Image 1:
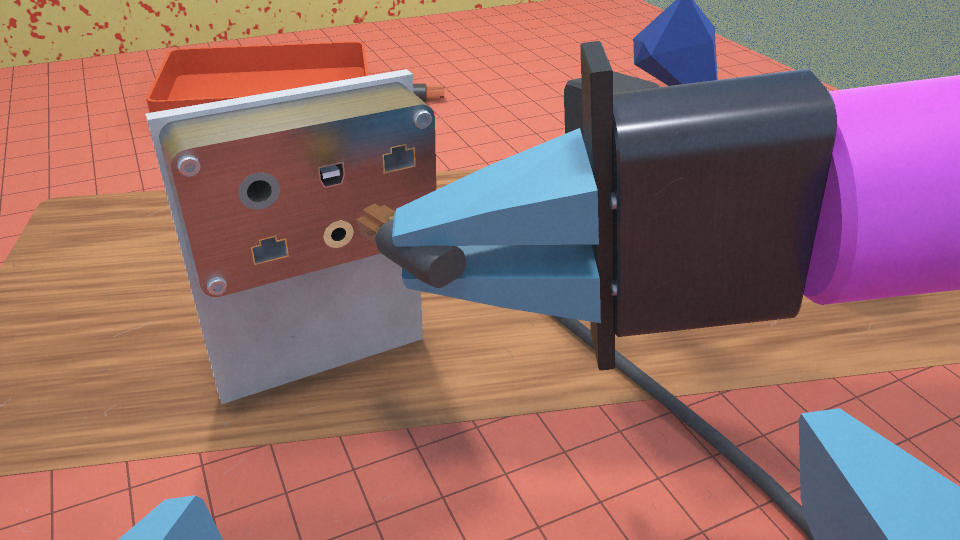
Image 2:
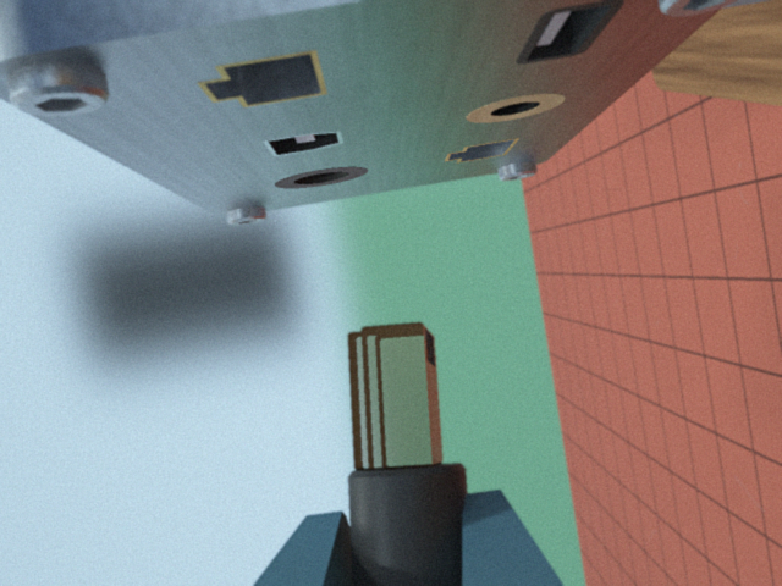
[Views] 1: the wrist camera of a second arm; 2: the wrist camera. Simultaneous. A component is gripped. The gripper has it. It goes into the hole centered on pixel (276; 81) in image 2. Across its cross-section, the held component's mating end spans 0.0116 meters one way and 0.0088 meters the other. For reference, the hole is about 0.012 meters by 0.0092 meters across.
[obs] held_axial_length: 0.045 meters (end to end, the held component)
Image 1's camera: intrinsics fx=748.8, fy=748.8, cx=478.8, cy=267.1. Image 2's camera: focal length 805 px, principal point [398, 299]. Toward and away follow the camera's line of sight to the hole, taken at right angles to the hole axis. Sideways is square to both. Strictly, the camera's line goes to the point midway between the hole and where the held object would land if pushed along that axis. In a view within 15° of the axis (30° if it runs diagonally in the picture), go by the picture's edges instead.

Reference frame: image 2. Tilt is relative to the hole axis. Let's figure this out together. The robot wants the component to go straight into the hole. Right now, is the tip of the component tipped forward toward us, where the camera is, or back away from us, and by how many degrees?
Back away from us, 9.7 degrees.
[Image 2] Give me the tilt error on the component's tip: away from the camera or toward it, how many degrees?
Away from the camera, 9.7°
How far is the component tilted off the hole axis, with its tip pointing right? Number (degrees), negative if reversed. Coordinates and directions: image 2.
6.4
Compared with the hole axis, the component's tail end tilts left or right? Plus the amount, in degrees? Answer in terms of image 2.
6.4° left
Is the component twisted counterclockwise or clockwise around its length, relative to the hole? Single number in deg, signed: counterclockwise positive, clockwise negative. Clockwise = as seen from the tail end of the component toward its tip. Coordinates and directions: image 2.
8.7
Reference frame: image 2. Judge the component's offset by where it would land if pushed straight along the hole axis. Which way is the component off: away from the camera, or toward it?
away
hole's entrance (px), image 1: [399, 160]
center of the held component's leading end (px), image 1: [372, 219]
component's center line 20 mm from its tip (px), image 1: [403, 239]
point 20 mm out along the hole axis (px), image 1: [421, 183]
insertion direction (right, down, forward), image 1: [-0.47, -0.52, 0.72]
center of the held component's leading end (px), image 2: [399, 330]
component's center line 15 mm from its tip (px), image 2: [408, 466]
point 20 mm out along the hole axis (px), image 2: [314, 309]
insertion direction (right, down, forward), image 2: [-0.17, -0.99, 0.00]
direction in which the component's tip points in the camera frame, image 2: [-0.06, -0.98, 0.18]
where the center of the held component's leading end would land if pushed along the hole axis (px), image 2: [364, 122]
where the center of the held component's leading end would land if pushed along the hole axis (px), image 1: [348, 189]
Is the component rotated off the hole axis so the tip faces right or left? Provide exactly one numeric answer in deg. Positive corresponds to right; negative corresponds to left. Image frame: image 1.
-11.7
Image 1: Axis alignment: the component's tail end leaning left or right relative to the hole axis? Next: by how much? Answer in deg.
11.7° right
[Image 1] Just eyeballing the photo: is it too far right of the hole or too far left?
It's too far left.
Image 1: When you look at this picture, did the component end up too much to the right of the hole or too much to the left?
left
